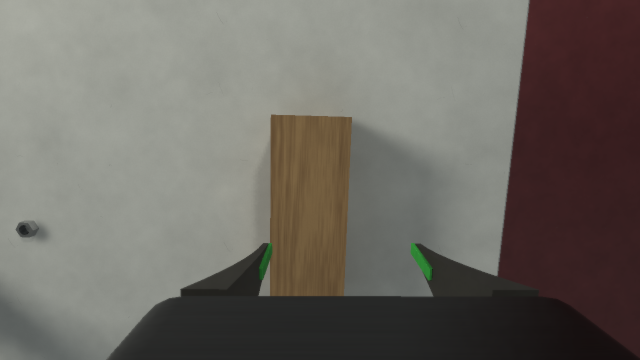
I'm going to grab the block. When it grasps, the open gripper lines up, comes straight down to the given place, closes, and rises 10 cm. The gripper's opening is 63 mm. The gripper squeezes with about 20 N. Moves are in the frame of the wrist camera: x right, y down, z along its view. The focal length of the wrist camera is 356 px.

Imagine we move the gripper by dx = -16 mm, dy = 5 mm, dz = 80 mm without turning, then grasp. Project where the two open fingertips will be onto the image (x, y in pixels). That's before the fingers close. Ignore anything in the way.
[265, 233] and [357, 233]

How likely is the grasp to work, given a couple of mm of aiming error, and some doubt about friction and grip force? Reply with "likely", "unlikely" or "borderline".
unlikely

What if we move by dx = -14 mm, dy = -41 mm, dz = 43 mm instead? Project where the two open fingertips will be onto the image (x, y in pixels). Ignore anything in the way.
[257, 162] and [366, 162]

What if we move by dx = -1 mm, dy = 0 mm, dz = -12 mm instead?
[266, 253] and [416, 253]

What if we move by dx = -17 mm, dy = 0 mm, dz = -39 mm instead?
[206, 269] and [389, 269]

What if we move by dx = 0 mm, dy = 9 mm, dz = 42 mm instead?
[282, 249] and [391, 249]
